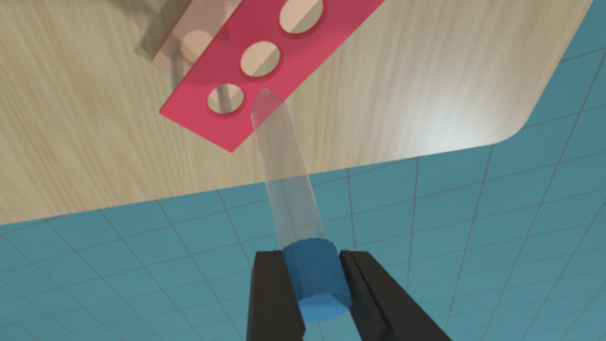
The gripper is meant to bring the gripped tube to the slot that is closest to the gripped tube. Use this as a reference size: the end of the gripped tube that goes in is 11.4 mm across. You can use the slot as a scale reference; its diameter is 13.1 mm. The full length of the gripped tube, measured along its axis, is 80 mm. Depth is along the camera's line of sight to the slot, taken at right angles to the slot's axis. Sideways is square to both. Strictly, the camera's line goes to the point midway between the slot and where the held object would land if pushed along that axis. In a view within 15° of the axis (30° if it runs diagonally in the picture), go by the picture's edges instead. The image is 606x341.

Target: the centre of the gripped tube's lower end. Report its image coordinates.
(264, 92)

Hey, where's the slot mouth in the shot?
(260, 62)

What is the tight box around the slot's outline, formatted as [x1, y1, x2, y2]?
[241, 43, 280, 80]

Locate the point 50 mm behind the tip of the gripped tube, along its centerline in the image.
(294, 208)

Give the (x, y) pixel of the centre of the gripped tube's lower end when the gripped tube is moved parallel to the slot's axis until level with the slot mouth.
(258, 72)

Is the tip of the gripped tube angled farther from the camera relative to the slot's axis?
no

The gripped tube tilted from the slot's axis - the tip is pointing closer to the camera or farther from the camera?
closer

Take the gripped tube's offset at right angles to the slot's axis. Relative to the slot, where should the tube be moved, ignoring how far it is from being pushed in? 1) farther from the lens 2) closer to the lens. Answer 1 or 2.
2

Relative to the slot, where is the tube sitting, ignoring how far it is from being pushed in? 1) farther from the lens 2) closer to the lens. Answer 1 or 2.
1
